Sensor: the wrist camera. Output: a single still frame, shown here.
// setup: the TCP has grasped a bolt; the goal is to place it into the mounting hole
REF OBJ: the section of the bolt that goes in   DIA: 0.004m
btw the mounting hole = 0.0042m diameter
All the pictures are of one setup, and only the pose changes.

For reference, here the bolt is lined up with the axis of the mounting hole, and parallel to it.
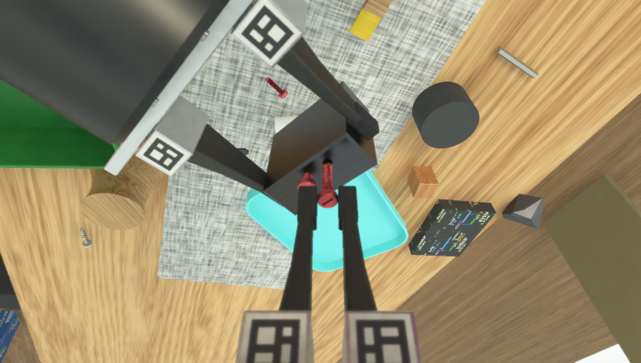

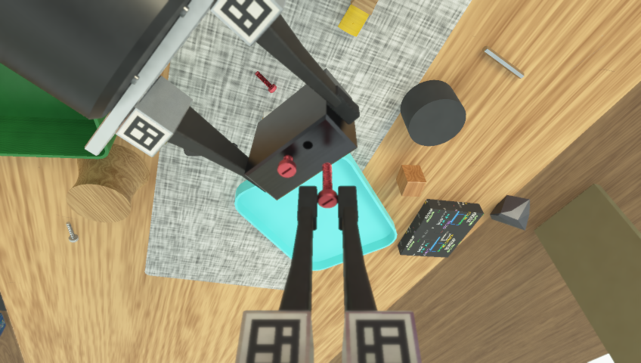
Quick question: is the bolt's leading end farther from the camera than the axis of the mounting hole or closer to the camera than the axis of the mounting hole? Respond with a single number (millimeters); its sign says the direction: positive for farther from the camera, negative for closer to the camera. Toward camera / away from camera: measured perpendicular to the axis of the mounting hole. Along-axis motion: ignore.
4.1
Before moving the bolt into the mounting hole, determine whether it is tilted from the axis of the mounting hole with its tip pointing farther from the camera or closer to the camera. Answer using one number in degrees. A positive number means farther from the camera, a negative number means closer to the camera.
-2.2
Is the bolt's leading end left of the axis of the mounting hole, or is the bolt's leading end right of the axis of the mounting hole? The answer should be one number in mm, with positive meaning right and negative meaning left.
8.2
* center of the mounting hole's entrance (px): (307, 145)

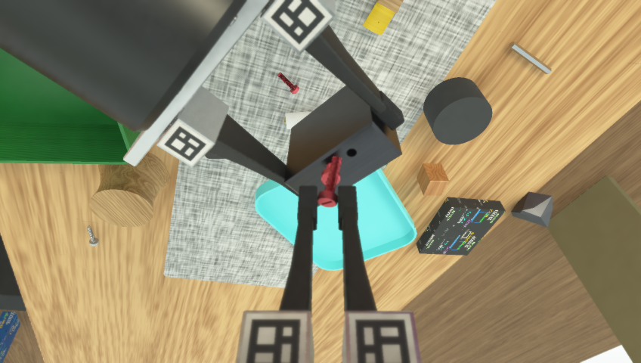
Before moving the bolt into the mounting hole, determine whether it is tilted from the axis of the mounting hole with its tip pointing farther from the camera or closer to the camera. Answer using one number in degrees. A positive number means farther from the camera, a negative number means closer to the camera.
-15.4
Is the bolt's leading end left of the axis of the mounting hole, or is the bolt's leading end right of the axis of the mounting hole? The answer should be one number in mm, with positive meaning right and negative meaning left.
-6.0
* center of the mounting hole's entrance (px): (351, 152)

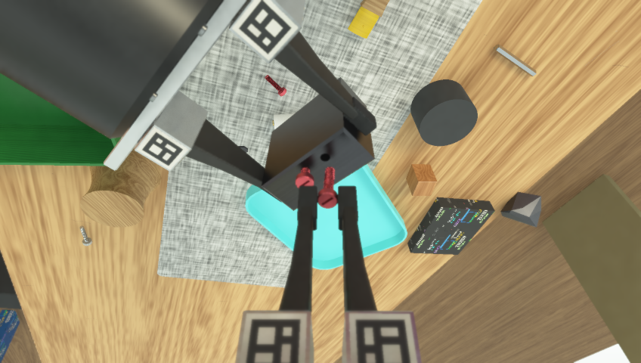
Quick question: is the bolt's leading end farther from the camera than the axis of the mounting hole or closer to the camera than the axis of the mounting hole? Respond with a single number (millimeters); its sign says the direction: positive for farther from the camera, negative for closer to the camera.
2.6
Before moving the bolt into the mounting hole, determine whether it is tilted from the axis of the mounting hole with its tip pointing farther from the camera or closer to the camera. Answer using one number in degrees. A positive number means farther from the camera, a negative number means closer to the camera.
6.1
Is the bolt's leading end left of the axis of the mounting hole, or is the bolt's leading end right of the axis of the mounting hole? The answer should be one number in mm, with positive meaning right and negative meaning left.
2.0
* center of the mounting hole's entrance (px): (325, 157)

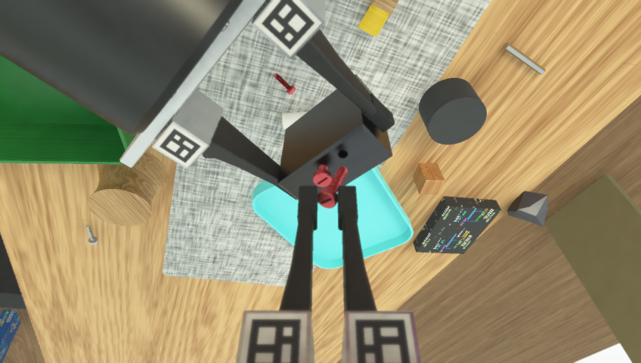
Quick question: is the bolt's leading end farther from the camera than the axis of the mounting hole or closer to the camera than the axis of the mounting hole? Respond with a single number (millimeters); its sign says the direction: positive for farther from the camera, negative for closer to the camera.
3.0
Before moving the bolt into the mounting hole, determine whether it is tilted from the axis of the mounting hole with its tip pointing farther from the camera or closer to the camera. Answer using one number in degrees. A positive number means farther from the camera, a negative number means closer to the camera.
4.4
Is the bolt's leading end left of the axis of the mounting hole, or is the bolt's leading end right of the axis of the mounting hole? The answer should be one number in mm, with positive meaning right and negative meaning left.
-0.3
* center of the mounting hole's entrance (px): (343, 154)

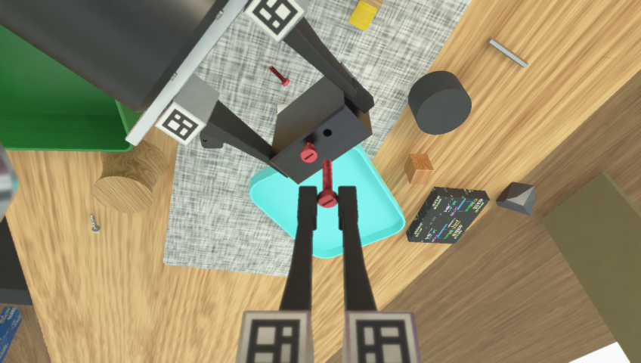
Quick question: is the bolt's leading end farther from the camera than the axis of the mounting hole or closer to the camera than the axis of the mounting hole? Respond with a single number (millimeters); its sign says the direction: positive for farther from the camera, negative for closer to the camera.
-2.4
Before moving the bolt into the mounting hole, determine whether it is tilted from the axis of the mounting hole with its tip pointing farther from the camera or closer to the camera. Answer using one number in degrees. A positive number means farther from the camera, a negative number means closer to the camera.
-7.5
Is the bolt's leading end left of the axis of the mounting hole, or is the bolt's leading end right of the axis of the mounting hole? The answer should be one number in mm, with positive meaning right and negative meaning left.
-0.1
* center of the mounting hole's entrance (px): (327, 132)

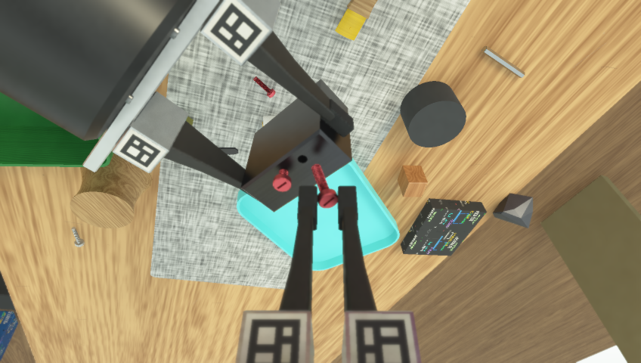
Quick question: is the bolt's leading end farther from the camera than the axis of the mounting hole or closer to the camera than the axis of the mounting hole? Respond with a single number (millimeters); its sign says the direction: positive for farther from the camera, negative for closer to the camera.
-0.5
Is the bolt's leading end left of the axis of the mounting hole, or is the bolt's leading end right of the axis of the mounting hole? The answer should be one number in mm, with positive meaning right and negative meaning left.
5.7
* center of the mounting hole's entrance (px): (302, 159)

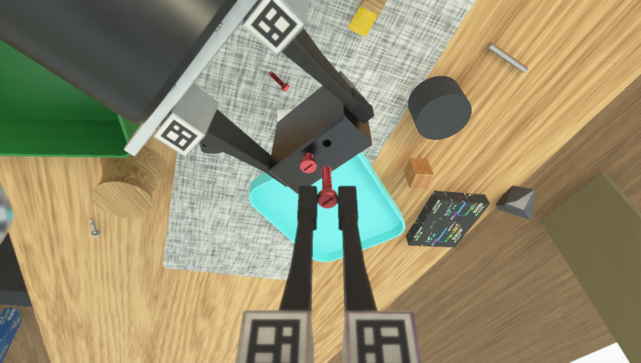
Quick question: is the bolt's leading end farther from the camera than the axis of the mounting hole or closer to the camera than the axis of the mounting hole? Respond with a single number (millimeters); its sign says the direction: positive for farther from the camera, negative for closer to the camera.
-2.0
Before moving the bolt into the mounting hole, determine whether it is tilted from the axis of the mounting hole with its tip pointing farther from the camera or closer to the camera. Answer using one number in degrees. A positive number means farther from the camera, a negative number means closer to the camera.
4.7
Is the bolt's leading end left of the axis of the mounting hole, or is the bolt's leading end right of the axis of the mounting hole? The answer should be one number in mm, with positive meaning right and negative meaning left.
-0.2
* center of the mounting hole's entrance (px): (326, 143)
